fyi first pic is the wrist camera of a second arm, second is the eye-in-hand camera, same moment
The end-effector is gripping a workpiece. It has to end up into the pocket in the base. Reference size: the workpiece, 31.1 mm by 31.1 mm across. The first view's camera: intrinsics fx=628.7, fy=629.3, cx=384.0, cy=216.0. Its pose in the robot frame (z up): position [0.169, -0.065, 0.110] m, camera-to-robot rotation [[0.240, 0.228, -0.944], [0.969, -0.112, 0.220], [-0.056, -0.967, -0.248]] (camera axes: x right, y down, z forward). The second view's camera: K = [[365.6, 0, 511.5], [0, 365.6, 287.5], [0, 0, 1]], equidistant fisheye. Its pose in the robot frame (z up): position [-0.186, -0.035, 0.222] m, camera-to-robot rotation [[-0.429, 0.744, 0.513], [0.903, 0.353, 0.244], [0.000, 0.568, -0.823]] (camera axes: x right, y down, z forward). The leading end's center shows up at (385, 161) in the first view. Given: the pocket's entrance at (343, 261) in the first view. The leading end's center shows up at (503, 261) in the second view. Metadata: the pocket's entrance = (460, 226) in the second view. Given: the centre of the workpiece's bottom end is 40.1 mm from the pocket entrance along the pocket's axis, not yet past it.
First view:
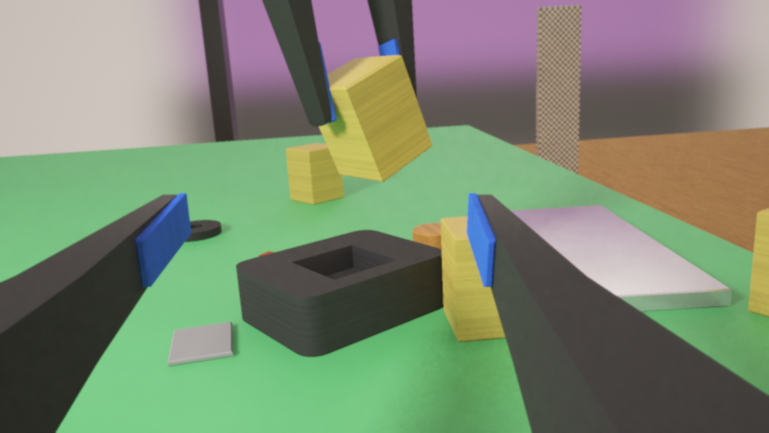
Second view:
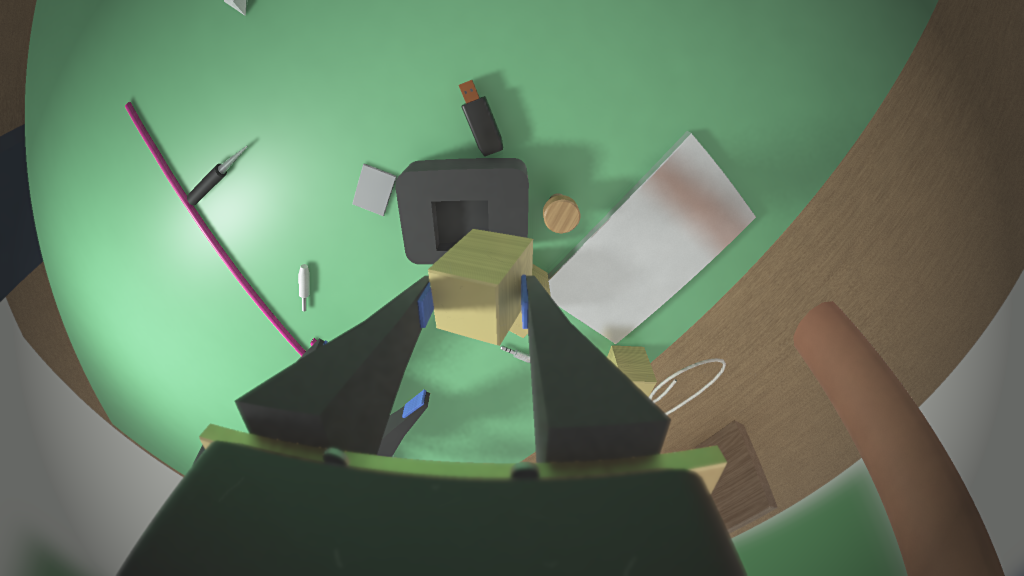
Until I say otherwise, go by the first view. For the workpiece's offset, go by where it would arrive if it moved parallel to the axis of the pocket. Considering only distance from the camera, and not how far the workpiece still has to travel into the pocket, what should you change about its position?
Move it closer to the camera
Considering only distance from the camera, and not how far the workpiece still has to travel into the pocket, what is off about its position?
It is too far from the camera
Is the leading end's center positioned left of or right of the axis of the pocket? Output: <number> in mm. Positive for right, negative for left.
21.3
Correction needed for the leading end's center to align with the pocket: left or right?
left
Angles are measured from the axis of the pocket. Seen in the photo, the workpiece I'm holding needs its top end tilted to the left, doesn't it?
No
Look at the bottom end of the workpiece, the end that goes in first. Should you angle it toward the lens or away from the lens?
toward
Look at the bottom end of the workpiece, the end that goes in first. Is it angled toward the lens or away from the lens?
away
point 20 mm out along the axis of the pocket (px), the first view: (340, 216)
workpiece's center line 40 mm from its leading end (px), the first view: (353, 78)
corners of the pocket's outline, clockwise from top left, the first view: (291, 262), (351, 245), (397, 259), (334, 279)
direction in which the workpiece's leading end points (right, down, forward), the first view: [0.34, 0.83, 0.44]
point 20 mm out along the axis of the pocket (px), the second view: (456, 242)
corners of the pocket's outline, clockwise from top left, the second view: (431, 201), (487, 200), (489, 250), (436, 251)
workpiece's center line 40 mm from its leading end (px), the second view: (466, 305)
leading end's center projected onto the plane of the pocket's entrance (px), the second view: (504, 227)
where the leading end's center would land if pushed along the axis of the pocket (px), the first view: (390, 247)
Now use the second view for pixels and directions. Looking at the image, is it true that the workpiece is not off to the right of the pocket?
No
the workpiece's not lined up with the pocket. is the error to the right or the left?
to the right
